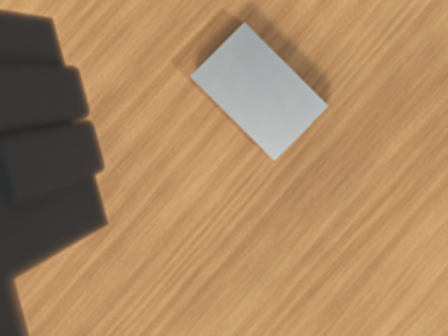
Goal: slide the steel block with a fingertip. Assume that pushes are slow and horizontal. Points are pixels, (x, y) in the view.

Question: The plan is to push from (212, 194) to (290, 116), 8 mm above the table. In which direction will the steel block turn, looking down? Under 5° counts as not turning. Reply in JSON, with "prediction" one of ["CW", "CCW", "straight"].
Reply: {"prediction": "CCW"}
